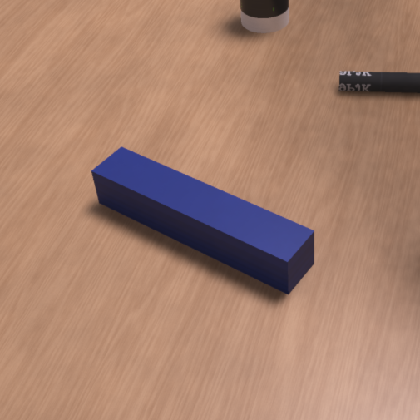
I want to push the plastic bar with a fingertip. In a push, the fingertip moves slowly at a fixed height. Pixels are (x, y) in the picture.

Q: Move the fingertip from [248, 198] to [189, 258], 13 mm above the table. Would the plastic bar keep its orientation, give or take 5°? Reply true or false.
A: false
